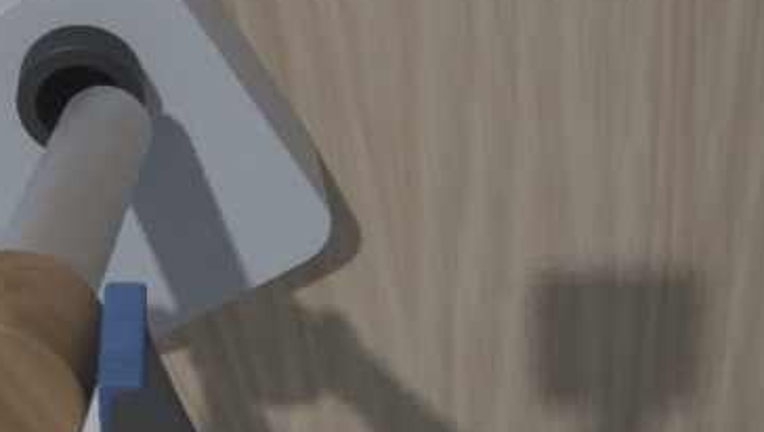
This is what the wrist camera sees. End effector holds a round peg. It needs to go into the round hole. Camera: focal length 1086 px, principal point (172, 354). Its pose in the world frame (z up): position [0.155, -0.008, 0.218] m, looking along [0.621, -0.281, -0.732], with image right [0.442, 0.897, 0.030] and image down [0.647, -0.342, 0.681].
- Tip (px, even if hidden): (108, 126)
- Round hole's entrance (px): (80, 106)
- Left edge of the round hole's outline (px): (35, 103)
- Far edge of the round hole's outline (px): (79, 144)
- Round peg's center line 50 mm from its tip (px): (43, 279)
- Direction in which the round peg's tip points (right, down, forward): [0.14, -0.61, 0.78]
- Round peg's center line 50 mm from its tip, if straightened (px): (103, 304)
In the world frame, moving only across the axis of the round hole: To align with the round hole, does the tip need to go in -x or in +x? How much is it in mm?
-x, 2 mm
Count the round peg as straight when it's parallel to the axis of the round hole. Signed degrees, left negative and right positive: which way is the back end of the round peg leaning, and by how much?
-10.4°
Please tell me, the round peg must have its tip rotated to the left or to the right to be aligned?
To the left.
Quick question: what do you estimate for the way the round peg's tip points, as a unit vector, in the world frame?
[0.15, 0.12, -0.98]
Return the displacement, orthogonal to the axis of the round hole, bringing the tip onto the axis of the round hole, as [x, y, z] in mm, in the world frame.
[-2.3, -4.7, 0.0]
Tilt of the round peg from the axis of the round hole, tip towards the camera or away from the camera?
Away
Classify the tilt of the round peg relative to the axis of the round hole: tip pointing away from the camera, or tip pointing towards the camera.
Away
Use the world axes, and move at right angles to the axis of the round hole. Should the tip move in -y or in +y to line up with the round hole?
-y
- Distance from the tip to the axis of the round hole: 5 mm
